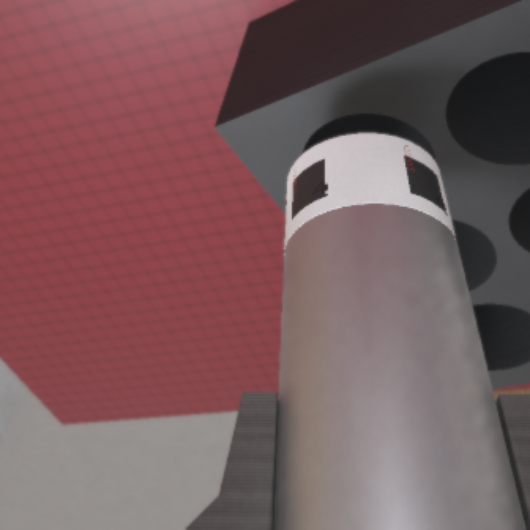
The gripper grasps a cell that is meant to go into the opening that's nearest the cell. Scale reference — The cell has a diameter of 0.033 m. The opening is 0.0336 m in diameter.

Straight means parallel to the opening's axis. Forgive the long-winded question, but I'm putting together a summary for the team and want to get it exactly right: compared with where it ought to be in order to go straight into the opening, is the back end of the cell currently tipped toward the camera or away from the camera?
Away
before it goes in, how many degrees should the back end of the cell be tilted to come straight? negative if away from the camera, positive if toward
+6°
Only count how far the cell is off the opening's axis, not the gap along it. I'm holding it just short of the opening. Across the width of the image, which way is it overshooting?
To the left.
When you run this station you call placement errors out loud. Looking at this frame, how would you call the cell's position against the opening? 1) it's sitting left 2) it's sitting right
1
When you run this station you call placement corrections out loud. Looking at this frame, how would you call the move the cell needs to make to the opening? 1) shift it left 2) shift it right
2
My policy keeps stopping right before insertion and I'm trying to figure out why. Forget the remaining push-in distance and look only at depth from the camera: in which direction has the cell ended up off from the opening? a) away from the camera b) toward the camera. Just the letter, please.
b
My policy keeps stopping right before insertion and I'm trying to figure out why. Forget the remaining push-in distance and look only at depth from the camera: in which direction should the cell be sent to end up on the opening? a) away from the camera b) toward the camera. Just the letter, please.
a
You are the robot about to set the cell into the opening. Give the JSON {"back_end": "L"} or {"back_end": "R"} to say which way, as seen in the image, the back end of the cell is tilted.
{"back_end": "R"}
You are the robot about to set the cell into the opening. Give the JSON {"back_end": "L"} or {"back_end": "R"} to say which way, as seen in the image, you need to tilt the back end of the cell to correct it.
{"back_end": "L"}
